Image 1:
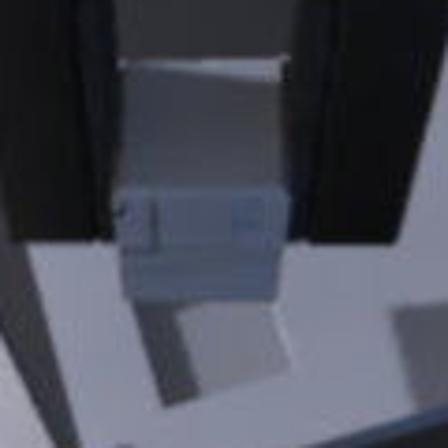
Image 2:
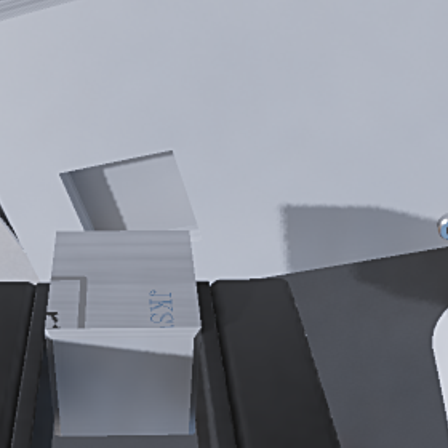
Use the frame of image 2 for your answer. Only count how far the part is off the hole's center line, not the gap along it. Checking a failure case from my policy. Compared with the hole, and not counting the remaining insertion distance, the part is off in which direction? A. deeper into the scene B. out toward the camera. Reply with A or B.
B
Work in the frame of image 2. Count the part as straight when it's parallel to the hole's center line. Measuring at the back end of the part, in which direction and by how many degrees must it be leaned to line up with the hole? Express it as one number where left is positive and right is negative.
+5°
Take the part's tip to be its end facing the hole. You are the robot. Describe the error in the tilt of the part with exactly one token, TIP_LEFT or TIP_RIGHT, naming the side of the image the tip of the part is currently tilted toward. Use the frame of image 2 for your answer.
TIP_LEFT
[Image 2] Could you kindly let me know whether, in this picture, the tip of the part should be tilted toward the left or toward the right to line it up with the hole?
The tip should be tilted toward the right.
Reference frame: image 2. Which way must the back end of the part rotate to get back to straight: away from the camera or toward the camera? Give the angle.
Away from the camera, 8°
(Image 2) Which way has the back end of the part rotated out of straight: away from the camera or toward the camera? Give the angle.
Toward the camera, 8°
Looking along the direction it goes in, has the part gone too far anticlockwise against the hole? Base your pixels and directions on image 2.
No
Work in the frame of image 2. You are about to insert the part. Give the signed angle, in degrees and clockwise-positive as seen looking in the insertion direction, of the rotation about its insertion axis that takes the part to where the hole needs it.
-17°
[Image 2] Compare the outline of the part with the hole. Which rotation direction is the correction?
Counterclockwise
